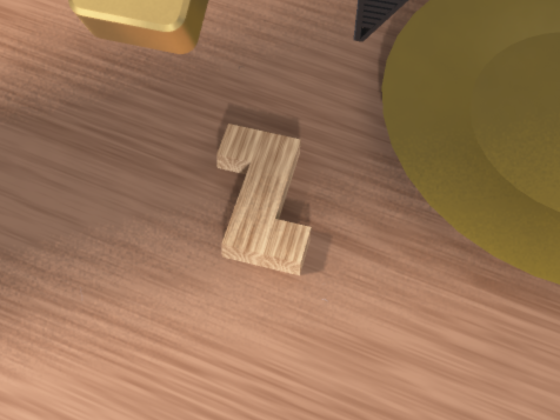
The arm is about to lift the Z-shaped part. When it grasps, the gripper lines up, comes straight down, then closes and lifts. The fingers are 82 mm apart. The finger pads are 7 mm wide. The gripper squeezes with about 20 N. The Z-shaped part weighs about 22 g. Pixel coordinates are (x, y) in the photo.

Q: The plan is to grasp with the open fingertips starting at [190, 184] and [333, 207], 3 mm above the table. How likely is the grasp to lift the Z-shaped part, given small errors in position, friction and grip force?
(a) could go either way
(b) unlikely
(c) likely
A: c
